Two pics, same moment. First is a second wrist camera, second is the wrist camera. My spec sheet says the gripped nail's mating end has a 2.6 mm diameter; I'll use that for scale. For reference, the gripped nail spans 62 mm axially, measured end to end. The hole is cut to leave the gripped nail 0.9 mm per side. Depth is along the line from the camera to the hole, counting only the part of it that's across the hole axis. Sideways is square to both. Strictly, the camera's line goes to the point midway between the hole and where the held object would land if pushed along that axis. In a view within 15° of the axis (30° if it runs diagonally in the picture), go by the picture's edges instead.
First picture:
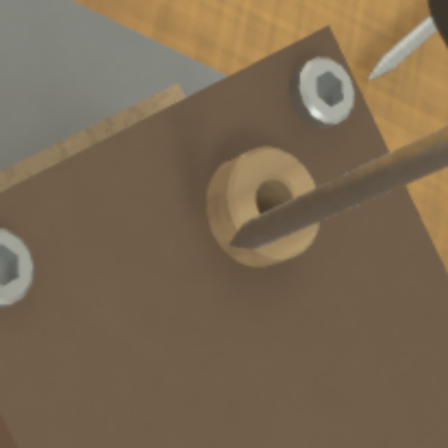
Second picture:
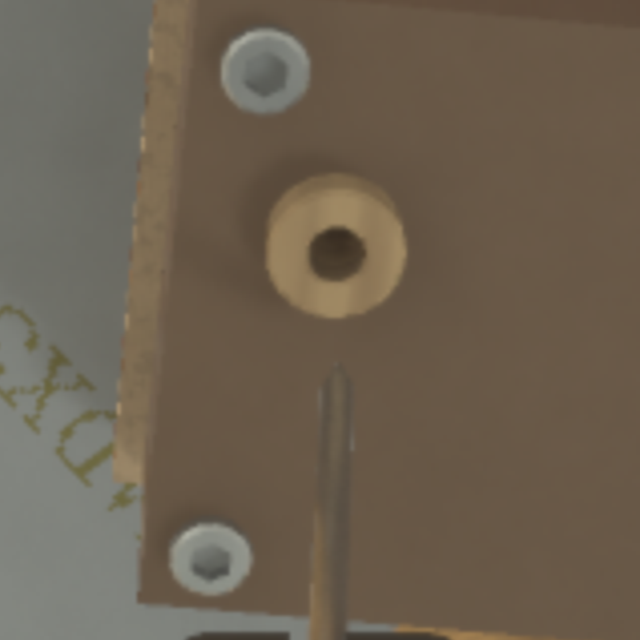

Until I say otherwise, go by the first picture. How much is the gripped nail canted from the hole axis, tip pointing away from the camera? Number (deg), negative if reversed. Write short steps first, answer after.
Tip at (231,244)
20 mm back along its center line: (360,185)
If it were straight, that would be at (396,181)
The difference has a component of 31.7 px towards the camera
At about 10.1 px/mm, that's 31.7 / 10.1 = 3.1 mm
Its back end leans asin(3.1 / 20) = 9° that way, so its tip points away from the camera
Answer: +9

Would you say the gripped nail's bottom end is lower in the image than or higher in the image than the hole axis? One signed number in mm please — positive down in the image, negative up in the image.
+2.0

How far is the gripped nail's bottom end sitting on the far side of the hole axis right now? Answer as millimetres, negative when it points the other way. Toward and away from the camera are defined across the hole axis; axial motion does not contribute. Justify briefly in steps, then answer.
The first picture: tip at (231,244), hole at (277,201)
The second picture: tip at (339,363), hole at (336,256)
Let g be the gap along the axis, d the offset away from the first picture's camera, and s the offset downward in the first picture
s ≈ 2.0 mm
In the first picture it looks -4.9 mm out along the axis: 0.67 g + 0.75 d - 0.01 s = -4.9
In the second picture it looks 8.1 mm out along the axis: 0.38 g - 0.87 d + 0.32 s = 8.1
Solving: g = 1.6 mm, d = -7.9 mm
Answer: -7.9
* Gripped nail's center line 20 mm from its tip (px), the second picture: (332,519)
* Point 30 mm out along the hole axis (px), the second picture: (358,431)
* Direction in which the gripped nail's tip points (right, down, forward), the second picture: [0.07, -0.57, 0.82]
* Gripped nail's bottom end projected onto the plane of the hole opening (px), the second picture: (338,355)
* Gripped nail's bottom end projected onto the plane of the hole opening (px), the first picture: (220,248)

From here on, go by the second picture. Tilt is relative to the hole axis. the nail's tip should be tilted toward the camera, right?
no

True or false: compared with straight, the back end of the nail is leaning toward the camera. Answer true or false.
false
